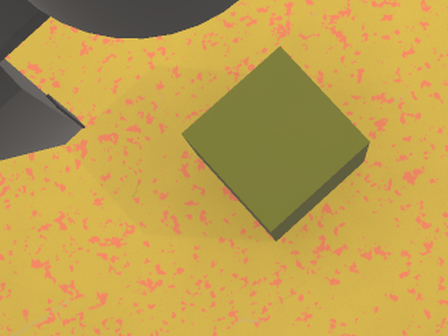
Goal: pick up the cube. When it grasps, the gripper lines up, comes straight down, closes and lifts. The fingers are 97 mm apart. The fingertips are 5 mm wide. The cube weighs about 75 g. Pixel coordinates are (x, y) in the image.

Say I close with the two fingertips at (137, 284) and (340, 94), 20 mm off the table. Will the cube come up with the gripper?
Yes
